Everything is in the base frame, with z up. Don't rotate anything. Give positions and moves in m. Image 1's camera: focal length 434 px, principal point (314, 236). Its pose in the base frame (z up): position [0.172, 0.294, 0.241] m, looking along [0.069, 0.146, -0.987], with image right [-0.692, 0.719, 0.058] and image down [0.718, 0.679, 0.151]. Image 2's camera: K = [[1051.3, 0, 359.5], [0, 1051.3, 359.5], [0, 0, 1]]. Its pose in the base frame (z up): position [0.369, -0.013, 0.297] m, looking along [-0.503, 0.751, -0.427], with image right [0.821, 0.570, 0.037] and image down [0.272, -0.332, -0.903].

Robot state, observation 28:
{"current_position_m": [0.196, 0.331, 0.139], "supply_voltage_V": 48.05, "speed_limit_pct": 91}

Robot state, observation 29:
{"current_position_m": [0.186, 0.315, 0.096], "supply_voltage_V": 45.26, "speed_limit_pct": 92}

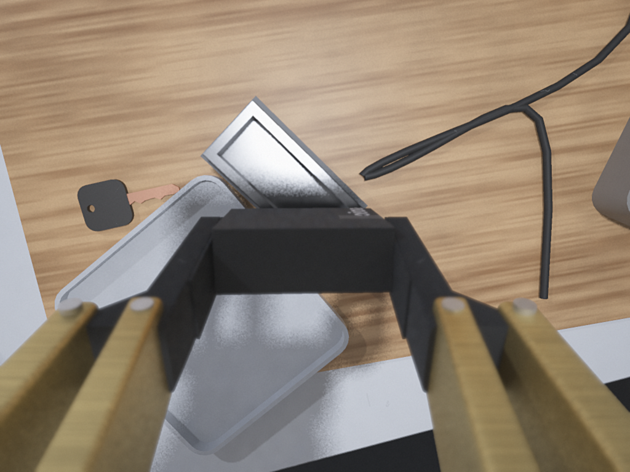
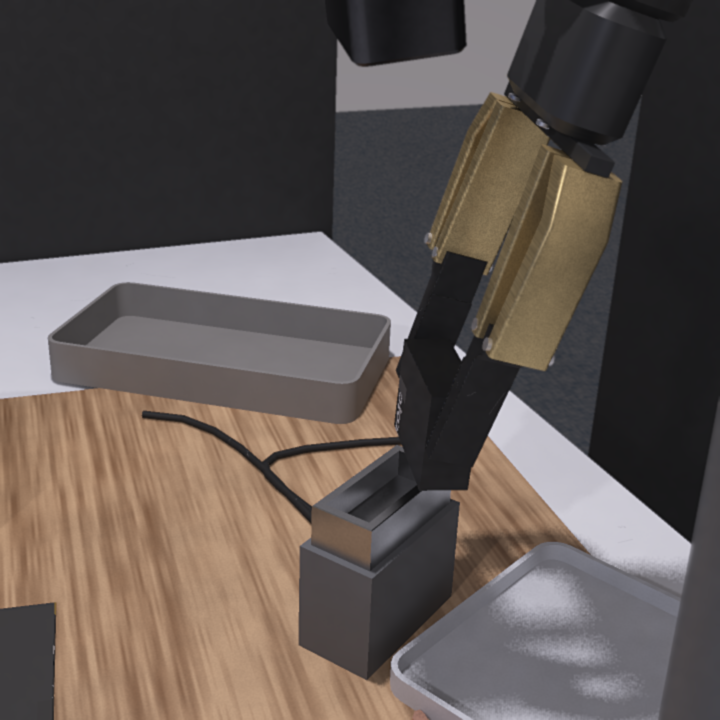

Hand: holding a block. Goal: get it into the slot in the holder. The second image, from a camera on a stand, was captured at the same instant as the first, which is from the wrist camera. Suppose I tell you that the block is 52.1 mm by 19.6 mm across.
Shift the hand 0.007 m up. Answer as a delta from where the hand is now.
[0.000, 0.000, 0.007]
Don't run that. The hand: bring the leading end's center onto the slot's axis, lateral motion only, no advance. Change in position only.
[-0.009, -0.018, 0.000]
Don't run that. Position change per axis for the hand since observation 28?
[-0.010, -0.016, -0.043]
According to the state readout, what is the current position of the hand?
[0.186, 0.315, 0.096]
